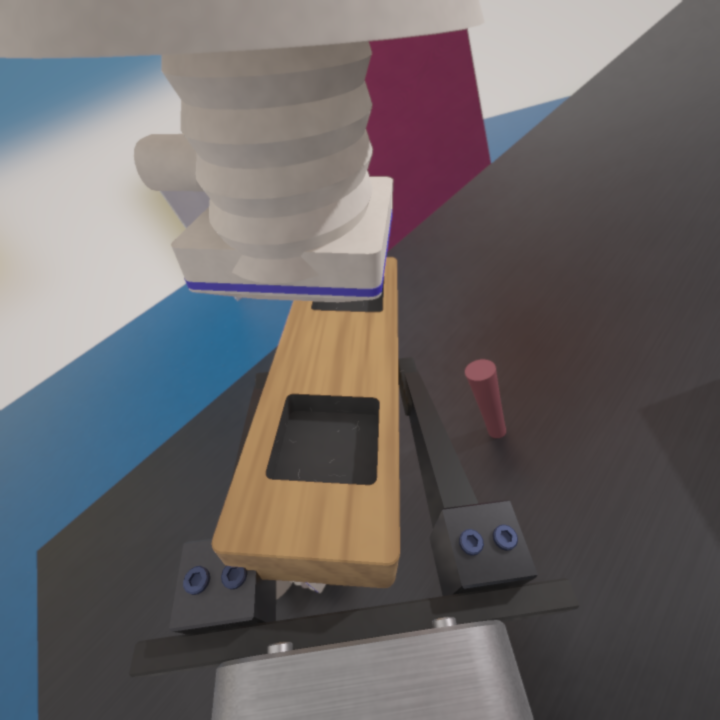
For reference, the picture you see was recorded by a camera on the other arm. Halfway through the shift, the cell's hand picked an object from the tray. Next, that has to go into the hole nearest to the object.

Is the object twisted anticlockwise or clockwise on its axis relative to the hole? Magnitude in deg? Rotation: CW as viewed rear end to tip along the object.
clockwise, 3°
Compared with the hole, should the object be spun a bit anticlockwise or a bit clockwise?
anticlockwise
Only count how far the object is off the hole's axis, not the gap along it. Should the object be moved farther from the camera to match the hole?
Yes
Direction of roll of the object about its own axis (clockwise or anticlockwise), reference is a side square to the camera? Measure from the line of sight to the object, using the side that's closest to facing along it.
clockwise
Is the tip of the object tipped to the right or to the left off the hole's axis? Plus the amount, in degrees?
right, 1°
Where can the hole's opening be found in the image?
(327, 434)
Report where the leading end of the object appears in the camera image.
(306, 275)
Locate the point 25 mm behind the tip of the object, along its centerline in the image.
(278, 83)
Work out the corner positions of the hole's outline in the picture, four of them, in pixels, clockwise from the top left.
(287, 393), (380, 397), (377, 485), (263, 479)
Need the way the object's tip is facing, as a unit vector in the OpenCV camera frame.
[0.03, 0.72, 0.69]
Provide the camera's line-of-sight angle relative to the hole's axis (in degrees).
35°
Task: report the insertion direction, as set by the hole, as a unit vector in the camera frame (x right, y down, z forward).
[0.01, 0.72, 0.69]
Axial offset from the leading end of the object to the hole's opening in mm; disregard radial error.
49 mm
